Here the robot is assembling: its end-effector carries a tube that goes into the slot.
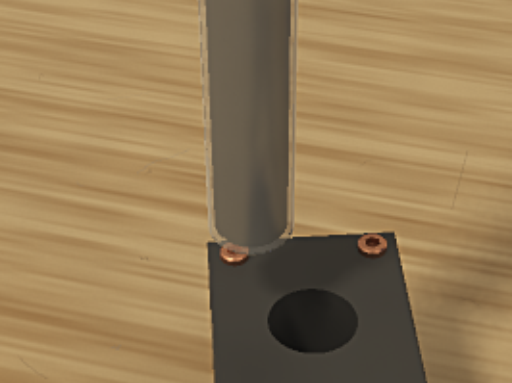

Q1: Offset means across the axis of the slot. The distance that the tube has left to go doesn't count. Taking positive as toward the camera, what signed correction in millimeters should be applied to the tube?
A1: +4.7 mm

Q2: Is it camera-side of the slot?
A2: No.

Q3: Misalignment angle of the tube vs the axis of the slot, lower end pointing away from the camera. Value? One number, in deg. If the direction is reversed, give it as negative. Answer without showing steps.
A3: 0

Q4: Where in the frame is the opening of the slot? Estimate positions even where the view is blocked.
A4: (312, 320)

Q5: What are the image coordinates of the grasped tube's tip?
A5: (251, 228)

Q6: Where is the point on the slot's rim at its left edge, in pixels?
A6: (267, 320)

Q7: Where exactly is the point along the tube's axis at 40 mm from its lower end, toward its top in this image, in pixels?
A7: (248, 47)

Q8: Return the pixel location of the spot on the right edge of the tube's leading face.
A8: (289, 228)

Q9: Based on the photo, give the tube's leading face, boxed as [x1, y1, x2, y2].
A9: [212, 203, 289, 254]

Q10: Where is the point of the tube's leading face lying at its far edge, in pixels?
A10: (252, 203)

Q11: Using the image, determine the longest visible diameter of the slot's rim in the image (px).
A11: 90 px

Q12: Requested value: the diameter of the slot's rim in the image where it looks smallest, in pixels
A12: 64 px

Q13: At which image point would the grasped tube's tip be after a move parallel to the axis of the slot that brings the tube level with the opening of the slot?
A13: (252, 303)
